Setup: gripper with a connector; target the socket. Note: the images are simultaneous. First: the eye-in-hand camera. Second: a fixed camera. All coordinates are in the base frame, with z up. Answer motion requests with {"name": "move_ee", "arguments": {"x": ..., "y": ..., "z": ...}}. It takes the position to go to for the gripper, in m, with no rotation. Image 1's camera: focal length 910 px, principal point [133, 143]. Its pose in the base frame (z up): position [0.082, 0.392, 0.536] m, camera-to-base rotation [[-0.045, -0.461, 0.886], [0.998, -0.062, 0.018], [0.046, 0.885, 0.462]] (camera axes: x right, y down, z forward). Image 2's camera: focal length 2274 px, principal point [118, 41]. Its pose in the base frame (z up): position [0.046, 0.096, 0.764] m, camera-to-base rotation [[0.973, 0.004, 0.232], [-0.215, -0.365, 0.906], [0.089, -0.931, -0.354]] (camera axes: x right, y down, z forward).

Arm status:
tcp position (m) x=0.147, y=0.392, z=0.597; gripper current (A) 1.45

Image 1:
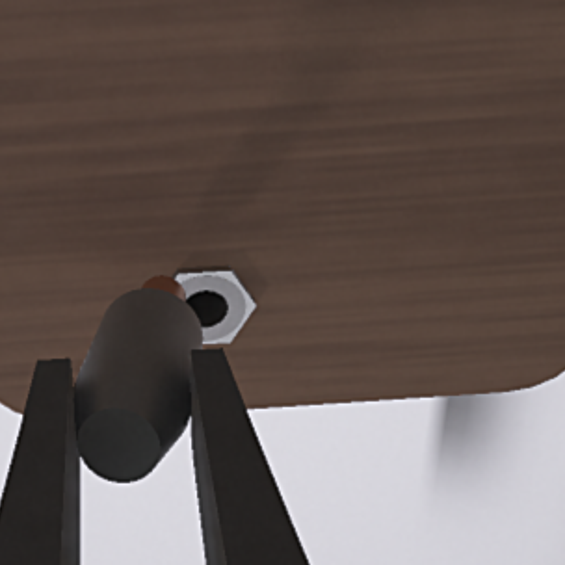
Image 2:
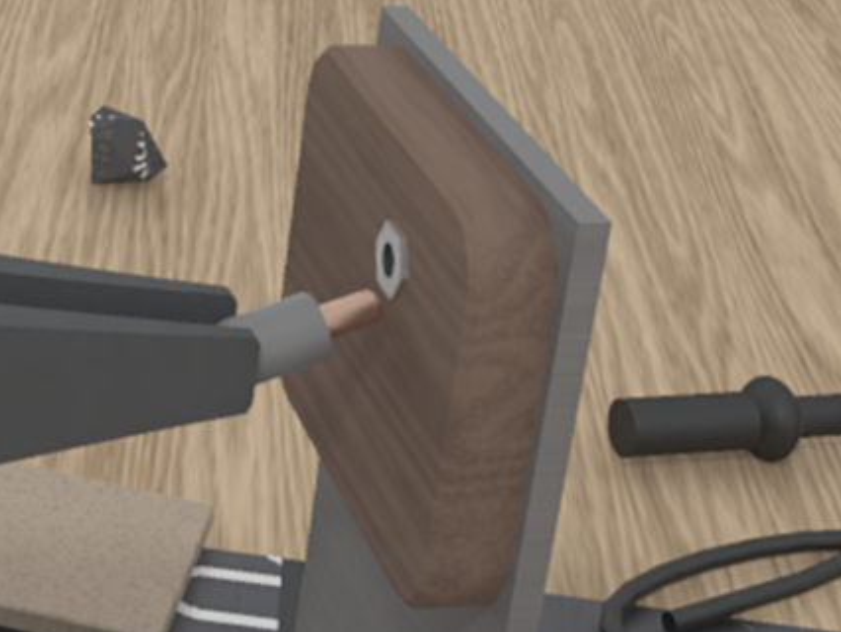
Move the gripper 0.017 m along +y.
{"name": "move_ee", "arguments": {"x": 0.147, "y": 0.409, "z": 0.597}}
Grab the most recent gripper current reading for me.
1.45 A
